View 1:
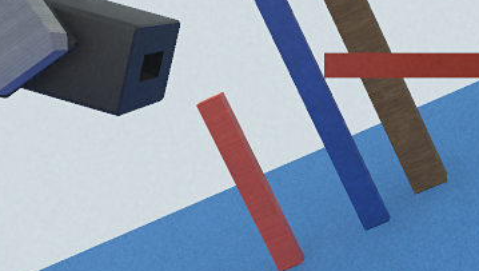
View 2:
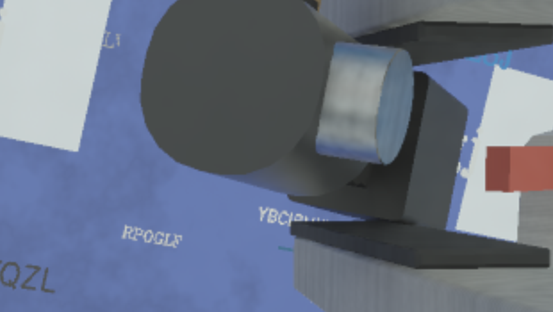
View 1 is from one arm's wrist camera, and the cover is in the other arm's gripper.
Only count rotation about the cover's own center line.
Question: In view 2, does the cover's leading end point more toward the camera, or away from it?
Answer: away
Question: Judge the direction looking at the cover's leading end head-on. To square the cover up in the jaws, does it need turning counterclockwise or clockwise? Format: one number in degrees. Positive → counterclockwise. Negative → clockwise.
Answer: -8
